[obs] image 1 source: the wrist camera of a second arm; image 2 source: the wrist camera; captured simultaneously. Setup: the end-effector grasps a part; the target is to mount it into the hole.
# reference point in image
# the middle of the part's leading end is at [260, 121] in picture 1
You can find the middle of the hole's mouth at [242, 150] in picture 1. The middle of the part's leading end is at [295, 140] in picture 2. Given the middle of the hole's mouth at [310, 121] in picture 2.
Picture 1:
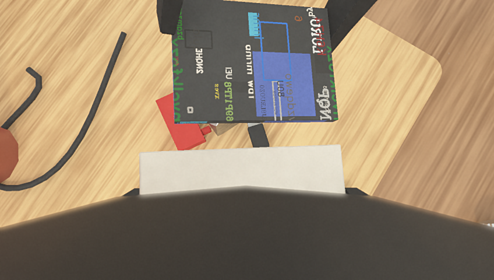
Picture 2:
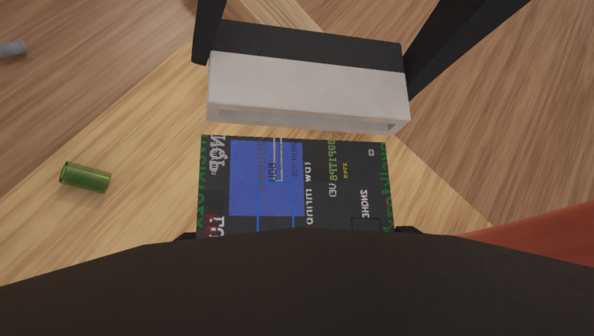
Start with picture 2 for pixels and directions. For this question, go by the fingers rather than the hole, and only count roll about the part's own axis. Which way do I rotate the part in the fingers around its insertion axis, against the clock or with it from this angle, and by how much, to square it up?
Against the clock, 10.5°
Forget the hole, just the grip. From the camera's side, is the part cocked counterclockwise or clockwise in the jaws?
clockwise
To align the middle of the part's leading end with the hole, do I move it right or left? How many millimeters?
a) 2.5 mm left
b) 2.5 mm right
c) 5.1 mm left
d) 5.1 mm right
d
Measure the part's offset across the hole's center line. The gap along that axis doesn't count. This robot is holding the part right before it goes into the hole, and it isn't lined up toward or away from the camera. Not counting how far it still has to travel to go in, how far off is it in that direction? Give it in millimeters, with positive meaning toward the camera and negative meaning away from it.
+5.5 mm
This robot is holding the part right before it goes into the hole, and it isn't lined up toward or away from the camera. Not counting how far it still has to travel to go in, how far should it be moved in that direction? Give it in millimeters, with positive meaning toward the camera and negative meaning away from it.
-5.5 mm
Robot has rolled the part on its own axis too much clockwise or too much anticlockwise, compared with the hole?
anticlockwise
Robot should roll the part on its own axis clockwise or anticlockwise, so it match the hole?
clockwise
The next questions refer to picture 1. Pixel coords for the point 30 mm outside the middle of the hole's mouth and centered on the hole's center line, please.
[237, 70]
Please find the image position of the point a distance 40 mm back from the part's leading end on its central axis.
[252, 17]
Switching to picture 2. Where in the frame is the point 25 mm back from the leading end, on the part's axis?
[297, 216]
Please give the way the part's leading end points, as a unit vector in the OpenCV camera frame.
[-0.03, -0.94, 0.33]
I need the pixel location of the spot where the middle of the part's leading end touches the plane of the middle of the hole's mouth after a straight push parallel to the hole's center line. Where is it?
[294, 114]
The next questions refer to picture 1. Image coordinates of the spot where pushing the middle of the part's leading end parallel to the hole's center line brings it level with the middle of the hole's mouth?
[261, 148]
